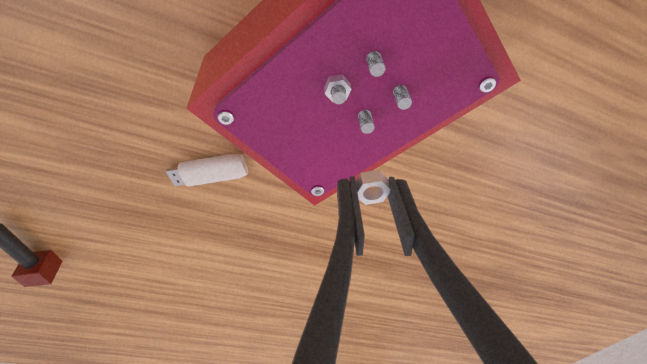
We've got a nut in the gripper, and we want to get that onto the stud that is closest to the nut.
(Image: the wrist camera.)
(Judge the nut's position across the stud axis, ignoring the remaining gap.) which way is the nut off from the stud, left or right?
right
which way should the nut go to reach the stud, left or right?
left
